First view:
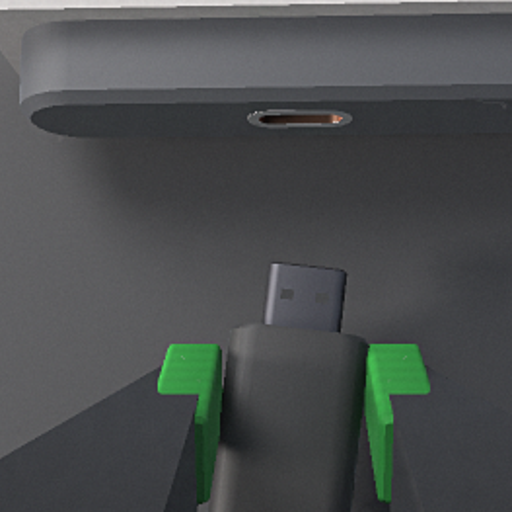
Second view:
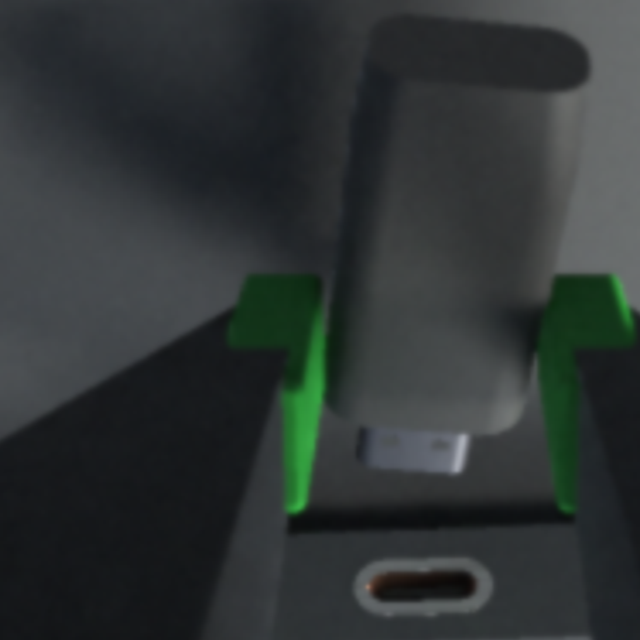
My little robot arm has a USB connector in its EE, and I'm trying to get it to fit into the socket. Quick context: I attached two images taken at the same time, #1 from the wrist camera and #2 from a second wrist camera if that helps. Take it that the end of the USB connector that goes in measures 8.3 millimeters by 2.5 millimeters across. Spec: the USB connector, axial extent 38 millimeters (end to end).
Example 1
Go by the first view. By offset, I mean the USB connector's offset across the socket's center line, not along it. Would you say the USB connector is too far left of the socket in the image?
No
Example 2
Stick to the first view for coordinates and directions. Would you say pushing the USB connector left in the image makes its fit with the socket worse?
No
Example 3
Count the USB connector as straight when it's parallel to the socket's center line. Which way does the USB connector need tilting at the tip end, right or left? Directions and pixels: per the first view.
Left
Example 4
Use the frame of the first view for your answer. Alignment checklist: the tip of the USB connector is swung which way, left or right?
right
